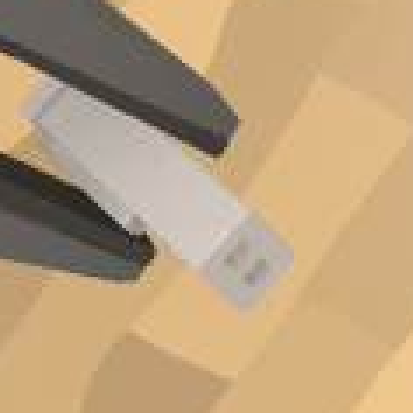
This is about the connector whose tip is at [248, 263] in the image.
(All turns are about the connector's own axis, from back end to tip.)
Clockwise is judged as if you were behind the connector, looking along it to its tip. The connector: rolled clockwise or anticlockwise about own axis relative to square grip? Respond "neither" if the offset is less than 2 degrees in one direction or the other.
Anticlockwise
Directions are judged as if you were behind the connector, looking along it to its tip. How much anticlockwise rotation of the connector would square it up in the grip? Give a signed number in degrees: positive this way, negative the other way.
-17
